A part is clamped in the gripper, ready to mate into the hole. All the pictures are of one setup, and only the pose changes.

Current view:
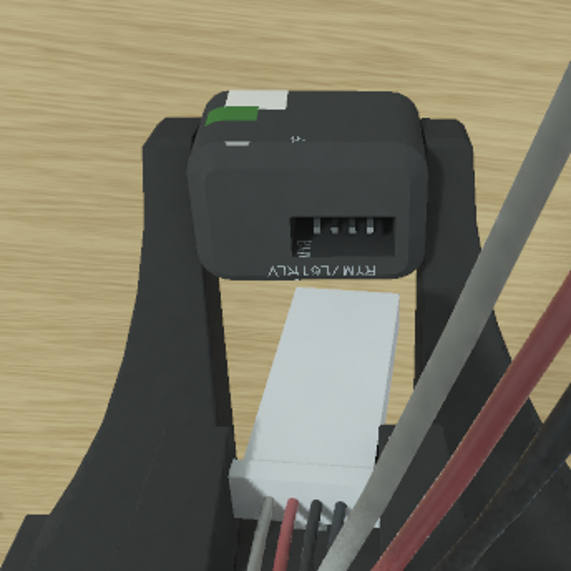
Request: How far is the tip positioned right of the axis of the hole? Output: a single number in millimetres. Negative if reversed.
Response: 1

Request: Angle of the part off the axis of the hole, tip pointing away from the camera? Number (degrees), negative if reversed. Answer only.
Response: 0

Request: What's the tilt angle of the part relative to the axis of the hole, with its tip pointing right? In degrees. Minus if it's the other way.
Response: 7

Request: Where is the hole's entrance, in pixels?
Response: (343, 237)

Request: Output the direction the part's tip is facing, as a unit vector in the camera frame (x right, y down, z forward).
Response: [0.06, -0.61, 0.79]

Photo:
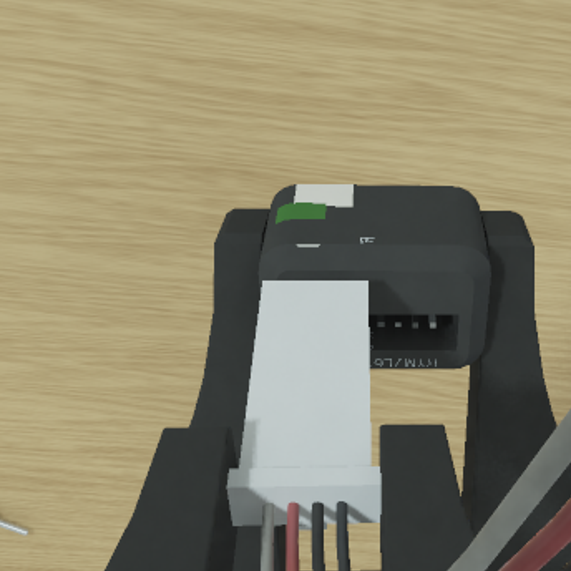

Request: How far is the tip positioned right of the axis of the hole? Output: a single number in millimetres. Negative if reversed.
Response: -10

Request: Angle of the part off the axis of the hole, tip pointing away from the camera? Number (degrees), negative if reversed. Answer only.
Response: -4

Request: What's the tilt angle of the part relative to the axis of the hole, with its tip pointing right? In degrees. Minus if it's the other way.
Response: -1

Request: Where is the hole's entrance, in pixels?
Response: (407, 332)

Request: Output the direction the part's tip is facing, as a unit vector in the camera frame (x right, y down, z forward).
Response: [-0.06, -0.66, 0.75]
